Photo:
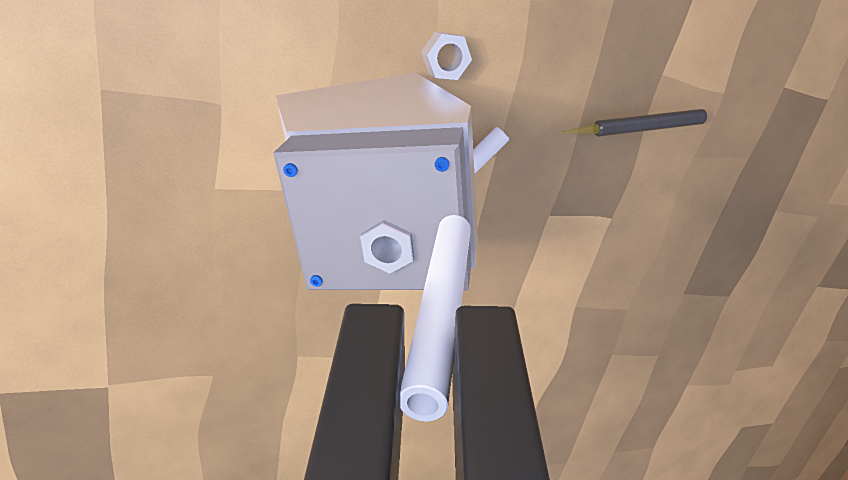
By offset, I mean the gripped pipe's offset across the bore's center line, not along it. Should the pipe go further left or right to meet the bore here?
left
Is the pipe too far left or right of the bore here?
right
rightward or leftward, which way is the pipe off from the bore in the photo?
rightward
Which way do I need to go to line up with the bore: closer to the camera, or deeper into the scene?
Deeper into the scene.
